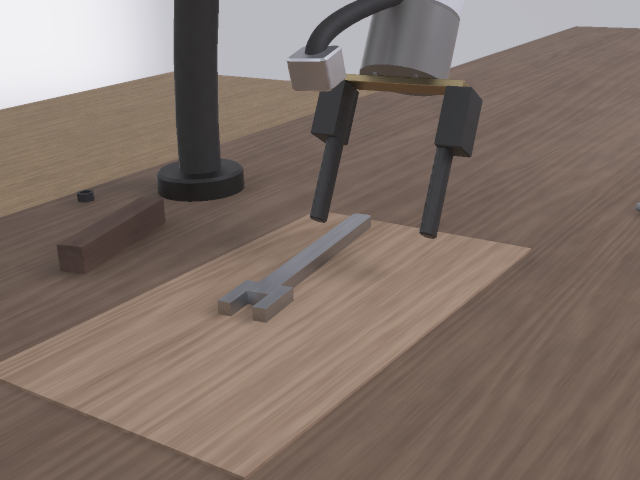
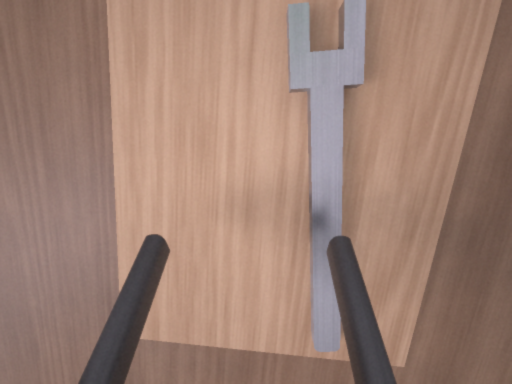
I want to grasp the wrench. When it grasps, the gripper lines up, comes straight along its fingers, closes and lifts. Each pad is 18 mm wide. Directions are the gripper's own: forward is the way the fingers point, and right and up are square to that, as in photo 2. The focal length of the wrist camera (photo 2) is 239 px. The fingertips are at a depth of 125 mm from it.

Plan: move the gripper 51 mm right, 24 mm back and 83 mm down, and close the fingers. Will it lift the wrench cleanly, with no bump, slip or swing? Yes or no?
No

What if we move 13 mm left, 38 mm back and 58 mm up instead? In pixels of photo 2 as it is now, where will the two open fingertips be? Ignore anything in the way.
(9, 228) and (341, 231)

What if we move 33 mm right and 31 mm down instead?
(235, 273) and (373, 275)
